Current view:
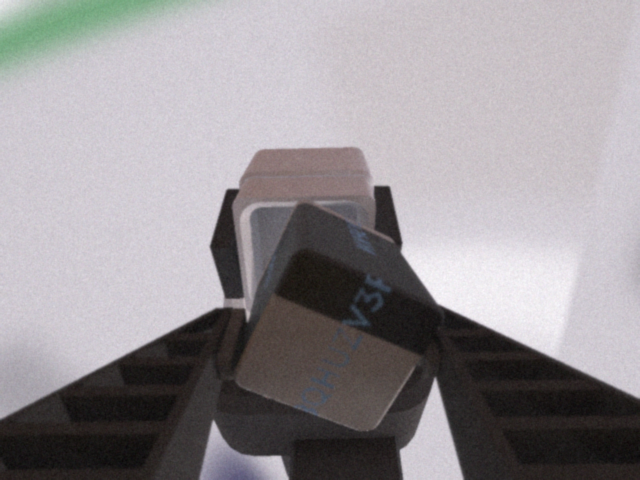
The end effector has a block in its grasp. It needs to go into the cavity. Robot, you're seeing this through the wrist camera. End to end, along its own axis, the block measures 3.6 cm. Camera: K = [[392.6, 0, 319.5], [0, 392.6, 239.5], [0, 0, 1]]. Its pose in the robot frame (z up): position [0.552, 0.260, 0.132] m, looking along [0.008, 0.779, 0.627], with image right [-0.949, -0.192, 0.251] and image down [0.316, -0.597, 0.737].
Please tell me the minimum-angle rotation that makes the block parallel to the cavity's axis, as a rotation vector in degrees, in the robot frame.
[-8, -2, 5]

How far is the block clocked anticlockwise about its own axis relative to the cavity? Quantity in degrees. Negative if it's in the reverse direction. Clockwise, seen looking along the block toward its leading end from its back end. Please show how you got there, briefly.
Across its leading end, its midline runs from (278, 244) to (370, 285)
Matched to the cavity, that would run from (273, 267) to (376, 263)
So it's rolled about 28° clockwise
Final answer: -28

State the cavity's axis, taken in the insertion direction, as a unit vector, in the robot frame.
[-0.14, 0.96, 0.23]

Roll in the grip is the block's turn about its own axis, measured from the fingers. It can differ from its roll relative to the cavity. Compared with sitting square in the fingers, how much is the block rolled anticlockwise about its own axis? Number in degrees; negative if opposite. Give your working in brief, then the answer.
Across its leading end, its midline runs from (278, 244) to (370, 285)
Square in the fingers, that would run from (273, 267) to (376, 263)
So it's rolled about 27° clockwise
Final answer: -27

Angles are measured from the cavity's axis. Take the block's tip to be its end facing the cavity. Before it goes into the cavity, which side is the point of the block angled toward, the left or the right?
It's angled toward the left.

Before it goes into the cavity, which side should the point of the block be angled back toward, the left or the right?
It should be angled back toward the right.

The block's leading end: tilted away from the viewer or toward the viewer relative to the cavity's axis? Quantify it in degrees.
away, 9°

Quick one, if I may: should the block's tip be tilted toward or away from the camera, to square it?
Toward

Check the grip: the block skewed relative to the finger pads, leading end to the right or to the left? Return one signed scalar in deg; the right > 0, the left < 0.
-3

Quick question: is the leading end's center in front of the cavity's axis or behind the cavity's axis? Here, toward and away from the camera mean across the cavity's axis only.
in front

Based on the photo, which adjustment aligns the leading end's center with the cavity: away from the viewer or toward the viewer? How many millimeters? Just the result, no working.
away, 2.3 mm

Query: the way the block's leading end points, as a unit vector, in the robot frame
[-0.05, 0.93, 0.36]

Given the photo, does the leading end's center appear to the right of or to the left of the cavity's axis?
right

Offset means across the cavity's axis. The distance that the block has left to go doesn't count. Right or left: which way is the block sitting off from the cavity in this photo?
right
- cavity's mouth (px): (306, 259)
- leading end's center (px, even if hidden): (325, 265)
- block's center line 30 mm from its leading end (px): (335, 329)
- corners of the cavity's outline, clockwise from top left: (246, 210), (361, 207), (359, 303), (257, 304)
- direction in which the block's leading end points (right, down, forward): [-0.04, -0.30, 0.95]
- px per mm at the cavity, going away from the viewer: 3.3
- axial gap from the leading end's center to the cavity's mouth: 6.6 mm
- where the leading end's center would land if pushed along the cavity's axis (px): (325, 252)
